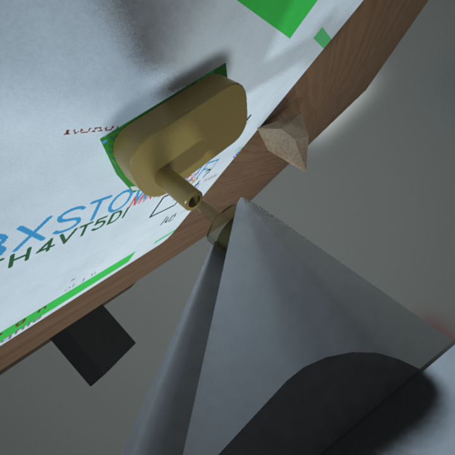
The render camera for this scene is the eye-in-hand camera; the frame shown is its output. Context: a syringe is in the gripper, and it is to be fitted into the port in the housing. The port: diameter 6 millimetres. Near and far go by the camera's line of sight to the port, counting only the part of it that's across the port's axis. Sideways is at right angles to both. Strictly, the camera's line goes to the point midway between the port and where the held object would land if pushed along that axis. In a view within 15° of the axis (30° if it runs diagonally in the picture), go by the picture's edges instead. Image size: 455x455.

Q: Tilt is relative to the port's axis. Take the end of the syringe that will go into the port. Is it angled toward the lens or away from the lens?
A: Toward the lens

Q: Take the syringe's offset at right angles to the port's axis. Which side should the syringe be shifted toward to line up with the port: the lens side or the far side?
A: the lens side

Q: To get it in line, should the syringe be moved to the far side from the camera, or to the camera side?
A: To the camera side, 1.4 mm.
